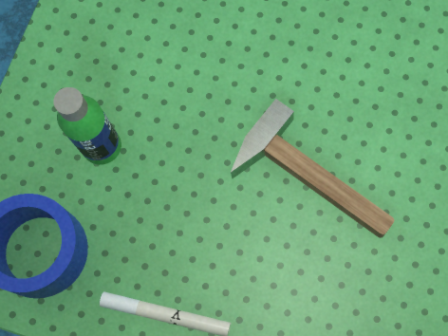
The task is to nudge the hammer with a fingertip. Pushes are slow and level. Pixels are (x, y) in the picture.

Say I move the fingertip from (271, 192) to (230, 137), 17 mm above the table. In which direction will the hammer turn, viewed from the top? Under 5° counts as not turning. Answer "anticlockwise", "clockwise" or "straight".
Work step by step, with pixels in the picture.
In the picture, it goes mostly up.
The center of mass is at (269, 140).
The push's line passes left of the center of mass.
Pushing up, left of the center of mass, turns it clockwise.
Answer: clockwise
